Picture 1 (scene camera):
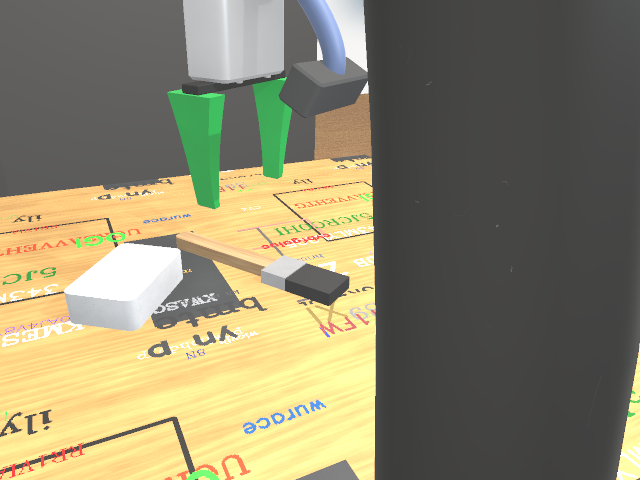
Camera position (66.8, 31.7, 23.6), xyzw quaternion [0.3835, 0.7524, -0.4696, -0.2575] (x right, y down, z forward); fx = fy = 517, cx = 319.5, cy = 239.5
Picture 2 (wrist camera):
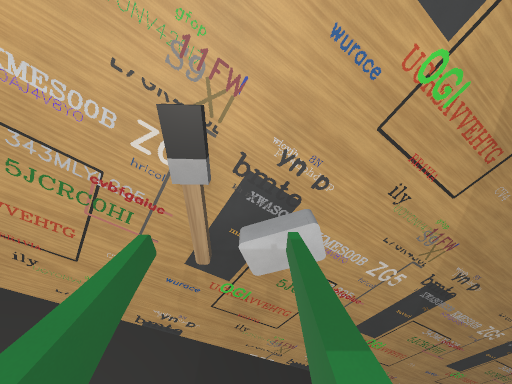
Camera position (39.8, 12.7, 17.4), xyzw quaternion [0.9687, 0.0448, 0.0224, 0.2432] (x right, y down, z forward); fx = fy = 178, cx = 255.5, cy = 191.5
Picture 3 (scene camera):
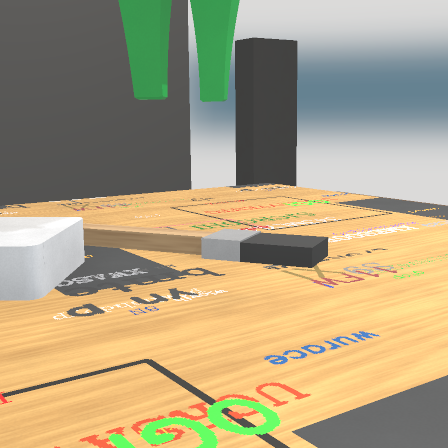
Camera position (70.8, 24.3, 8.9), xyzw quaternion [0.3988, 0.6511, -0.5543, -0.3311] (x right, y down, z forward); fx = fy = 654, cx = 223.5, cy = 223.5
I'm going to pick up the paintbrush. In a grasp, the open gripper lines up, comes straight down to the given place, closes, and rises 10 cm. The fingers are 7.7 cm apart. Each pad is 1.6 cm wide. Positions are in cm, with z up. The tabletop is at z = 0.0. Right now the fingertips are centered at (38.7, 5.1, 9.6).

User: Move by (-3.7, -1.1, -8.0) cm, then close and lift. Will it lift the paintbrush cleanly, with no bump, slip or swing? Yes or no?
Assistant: No

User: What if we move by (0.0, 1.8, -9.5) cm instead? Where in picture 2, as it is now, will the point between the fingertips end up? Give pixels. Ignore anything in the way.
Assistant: (235, 160)

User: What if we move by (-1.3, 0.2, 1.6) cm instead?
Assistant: (189, 262)

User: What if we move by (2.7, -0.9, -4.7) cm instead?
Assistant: (260, 212)

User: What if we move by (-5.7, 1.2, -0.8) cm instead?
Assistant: (121, 209)

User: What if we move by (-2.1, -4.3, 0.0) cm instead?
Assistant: (189, 287)

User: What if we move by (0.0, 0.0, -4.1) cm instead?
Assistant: (228, 204)

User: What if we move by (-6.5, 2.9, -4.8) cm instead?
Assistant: (139, 159)

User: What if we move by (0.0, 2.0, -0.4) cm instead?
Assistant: (222, 210)
